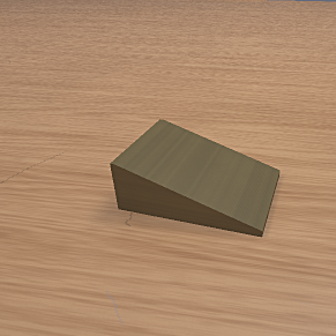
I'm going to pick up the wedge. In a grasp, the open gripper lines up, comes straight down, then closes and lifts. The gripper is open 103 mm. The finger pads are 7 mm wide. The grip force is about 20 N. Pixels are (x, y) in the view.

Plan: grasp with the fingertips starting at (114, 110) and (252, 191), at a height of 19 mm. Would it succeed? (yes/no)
no
